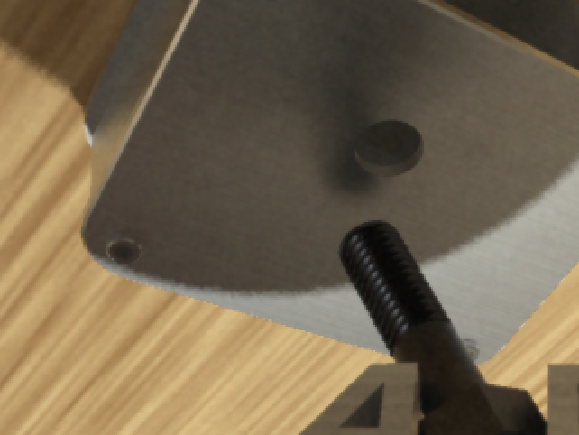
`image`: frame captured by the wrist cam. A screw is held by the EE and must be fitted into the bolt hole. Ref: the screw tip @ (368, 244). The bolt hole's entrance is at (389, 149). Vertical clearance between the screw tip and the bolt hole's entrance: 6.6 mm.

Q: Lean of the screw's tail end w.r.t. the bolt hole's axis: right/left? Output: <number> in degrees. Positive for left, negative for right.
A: -13
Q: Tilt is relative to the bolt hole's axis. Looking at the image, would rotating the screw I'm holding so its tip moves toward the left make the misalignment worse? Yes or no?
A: Yes
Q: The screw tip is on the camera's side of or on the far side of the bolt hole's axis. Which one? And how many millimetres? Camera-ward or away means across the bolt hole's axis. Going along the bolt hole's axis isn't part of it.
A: far side, 8.1 mm
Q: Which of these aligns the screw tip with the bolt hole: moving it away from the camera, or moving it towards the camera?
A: towards
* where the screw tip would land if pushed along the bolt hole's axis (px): (361, 208)
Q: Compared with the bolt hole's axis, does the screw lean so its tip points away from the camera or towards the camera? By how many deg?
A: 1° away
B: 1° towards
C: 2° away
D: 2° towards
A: D
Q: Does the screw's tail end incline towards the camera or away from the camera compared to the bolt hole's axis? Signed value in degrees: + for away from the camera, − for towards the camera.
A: 2
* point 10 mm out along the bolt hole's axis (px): (402, 204)
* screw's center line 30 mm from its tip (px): (470, 425)
